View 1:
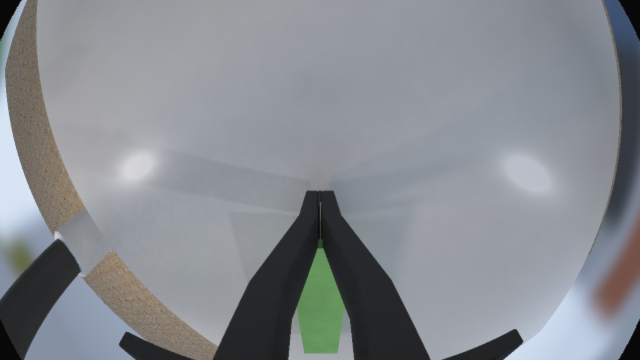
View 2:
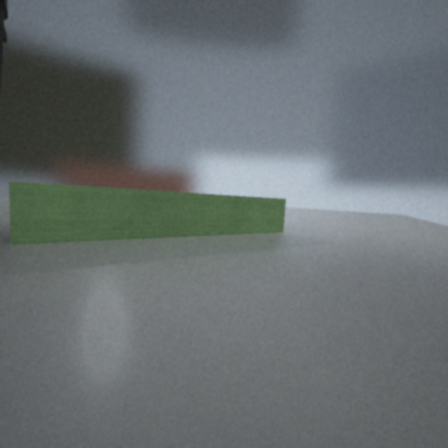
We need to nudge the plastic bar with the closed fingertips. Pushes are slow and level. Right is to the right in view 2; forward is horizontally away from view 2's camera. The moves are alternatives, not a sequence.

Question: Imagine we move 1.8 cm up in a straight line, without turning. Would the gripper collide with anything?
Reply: No

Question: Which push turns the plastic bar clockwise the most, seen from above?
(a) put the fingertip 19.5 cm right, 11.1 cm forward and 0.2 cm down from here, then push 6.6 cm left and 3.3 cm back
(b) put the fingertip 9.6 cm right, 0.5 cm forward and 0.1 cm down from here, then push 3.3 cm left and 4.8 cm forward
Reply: (b)

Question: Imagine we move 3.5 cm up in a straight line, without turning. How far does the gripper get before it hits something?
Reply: All the way

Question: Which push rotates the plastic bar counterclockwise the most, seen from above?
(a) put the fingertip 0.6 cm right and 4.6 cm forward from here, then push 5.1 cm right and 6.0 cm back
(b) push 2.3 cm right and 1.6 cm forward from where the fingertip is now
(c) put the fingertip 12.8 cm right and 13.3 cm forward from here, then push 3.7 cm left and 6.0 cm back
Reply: (a)

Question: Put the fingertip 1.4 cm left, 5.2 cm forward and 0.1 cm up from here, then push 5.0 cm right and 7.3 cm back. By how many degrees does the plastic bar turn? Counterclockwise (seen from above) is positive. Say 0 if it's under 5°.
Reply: 33
